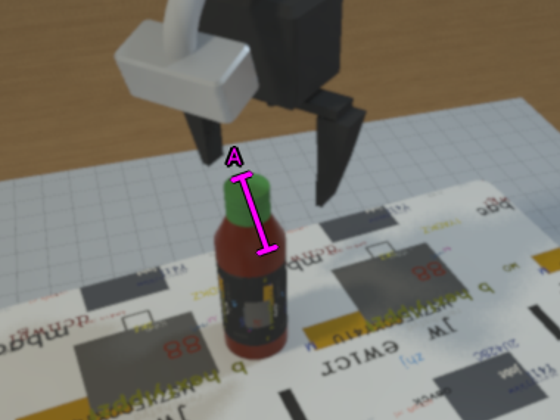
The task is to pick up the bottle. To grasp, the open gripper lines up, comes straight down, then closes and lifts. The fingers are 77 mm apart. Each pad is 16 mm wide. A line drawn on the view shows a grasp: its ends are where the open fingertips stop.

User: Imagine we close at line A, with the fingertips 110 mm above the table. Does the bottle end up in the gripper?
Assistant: Yes
